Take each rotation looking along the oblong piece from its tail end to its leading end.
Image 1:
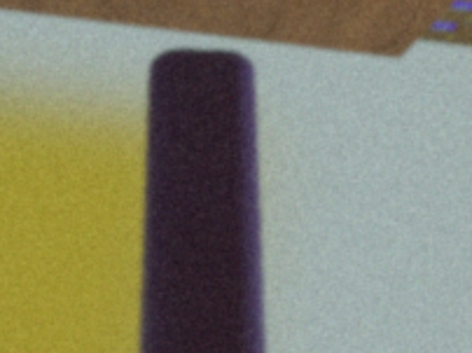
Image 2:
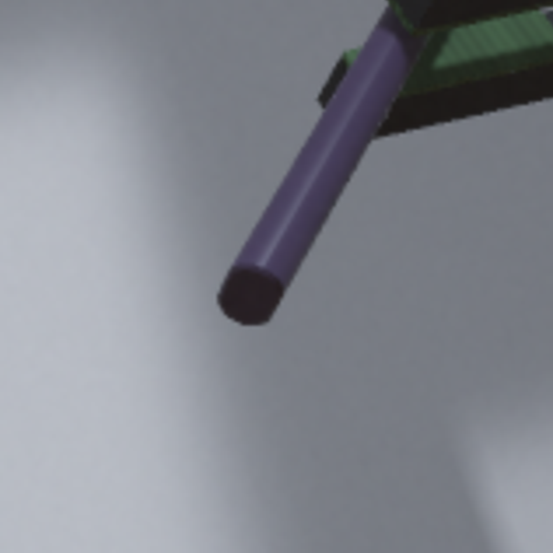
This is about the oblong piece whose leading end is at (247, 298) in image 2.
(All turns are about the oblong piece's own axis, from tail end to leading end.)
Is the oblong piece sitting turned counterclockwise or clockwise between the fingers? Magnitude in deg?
Clockwise, 3 deg

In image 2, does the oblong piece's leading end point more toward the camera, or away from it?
Toward
